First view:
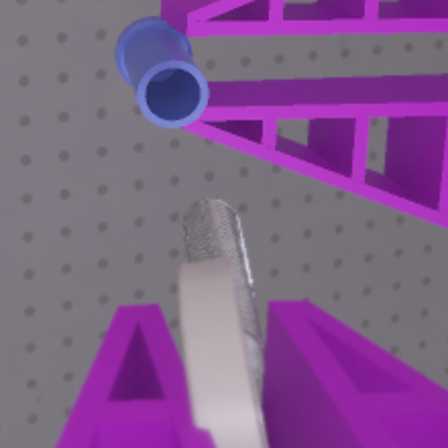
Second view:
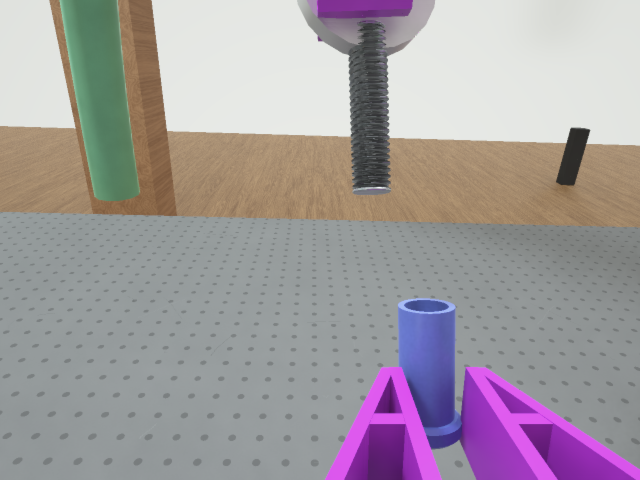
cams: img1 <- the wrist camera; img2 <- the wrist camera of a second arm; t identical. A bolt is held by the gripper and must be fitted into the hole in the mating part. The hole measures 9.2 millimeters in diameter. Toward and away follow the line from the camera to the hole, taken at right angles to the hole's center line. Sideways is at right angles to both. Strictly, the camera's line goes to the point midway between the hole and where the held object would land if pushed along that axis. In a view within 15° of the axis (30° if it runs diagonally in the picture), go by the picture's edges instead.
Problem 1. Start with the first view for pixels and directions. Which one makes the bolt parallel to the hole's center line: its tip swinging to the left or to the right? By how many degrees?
7.0° left
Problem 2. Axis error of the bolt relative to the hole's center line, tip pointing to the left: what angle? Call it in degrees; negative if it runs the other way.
-7.0
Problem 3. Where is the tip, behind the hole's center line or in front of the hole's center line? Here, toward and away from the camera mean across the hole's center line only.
behind
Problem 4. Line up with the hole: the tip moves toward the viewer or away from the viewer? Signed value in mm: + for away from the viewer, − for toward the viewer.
-11.2
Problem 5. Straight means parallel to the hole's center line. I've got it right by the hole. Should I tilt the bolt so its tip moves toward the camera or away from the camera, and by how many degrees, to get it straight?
Tip toward the camera, 3.9°
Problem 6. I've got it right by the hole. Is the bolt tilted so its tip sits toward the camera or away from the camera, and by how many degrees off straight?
Tip away from the camera, 3.9°
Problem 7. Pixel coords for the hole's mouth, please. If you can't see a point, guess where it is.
(172, 94)
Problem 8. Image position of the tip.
(210, 222)
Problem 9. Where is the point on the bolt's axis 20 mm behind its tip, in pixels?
(219, 296)
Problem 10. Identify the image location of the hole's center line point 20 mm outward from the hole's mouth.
(193, 136)
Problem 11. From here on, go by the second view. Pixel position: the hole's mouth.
(426, 305)
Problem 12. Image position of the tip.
(371, 192)
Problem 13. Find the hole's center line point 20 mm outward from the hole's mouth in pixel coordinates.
(425, 210)
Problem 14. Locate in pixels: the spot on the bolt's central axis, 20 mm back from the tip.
(368, 92)
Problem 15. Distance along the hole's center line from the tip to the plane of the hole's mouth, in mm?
24.0 mm
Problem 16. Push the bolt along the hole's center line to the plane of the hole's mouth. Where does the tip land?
(373, 310)
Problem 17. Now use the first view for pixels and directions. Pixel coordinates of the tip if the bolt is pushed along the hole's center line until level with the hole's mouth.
(183, 159)
